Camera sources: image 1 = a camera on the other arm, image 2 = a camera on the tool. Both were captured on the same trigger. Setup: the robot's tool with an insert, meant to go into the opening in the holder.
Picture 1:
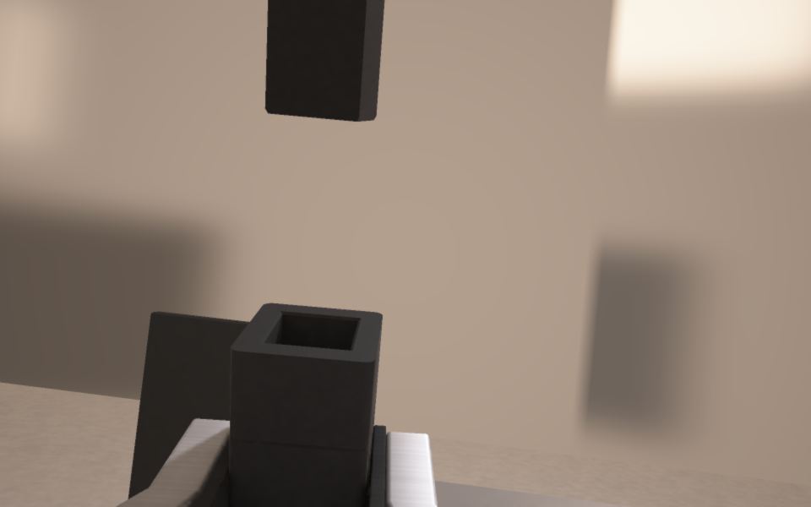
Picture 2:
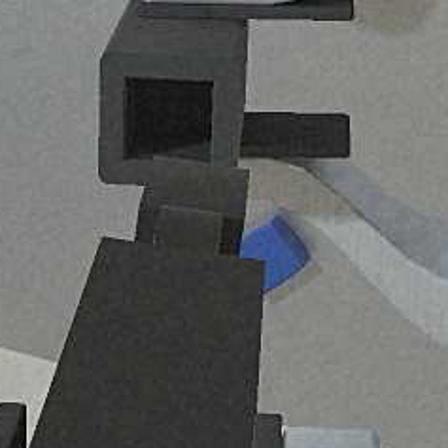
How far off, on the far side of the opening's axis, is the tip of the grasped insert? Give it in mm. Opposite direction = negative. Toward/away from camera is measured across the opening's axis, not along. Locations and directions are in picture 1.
-5.5
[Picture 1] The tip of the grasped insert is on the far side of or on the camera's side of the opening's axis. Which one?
camera's side
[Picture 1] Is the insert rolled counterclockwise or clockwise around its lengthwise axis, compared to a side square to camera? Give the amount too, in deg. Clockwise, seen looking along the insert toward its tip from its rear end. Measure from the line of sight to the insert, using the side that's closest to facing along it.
clockwise, 15 degrees
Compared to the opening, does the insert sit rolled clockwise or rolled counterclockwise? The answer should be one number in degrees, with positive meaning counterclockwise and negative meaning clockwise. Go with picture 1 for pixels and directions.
-6
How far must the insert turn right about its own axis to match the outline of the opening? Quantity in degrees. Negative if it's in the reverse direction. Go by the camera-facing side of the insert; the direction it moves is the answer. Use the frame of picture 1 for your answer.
6
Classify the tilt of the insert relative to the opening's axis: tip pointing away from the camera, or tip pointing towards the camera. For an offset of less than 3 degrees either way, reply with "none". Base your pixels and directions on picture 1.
none
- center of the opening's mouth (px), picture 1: (314, 329)
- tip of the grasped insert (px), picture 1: (324, 117)
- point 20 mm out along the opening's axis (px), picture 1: (321, 179)
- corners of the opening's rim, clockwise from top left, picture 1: (282, 312), (358, 318), (350, 349), (263, 341)
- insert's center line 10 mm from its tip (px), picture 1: (328, 22)
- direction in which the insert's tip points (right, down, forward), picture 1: [-0.08, 0.97, 0.24]
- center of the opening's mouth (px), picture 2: (168, 121)
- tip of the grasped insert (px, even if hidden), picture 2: (195, 204)
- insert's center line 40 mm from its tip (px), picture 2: (156, 410)
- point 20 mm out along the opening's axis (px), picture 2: (151, 181)
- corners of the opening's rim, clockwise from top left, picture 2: (126, 78), (213, 82), (210, 164), (124, 160)
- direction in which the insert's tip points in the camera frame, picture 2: [-0.01, -0.27, 0.96]
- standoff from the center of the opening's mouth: 27.7 mm
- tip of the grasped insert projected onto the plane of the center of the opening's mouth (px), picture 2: (212, 118)
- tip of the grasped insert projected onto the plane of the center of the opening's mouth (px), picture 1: (312, 346)
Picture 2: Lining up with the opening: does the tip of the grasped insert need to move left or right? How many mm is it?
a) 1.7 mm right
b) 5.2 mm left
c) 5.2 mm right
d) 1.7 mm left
b
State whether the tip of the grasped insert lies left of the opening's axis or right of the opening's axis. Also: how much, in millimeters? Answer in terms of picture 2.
right, 5.2 mm
